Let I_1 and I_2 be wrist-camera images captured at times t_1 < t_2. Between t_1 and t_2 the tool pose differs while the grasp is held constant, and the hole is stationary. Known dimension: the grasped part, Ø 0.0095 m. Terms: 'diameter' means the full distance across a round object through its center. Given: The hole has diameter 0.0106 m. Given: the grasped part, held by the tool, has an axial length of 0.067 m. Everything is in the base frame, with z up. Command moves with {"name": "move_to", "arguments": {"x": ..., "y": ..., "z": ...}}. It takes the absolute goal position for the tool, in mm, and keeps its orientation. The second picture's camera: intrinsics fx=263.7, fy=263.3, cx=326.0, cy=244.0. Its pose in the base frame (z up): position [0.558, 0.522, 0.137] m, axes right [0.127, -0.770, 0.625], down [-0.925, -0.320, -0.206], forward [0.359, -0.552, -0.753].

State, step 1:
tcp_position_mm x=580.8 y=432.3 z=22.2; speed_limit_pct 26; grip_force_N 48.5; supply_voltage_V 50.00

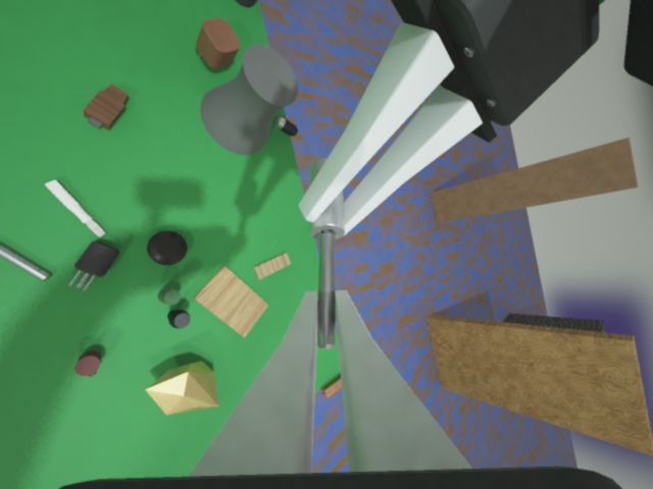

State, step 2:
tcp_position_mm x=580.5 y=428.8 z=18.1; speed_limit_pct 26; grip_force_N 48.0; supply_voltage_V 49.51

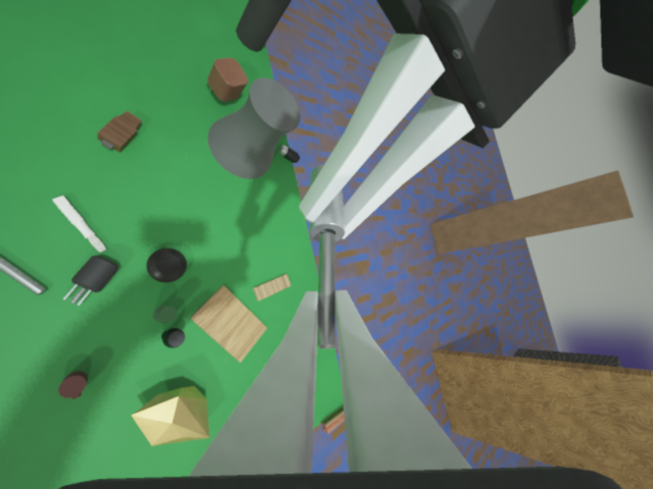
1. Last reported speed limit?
26%

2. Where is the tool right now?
x=580.5 y=428.8 z=18.1

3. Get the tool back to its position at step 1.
{"name": "move_to", "arguments": {"x": 580.8, "y": 432.3, "z": 22.2}}
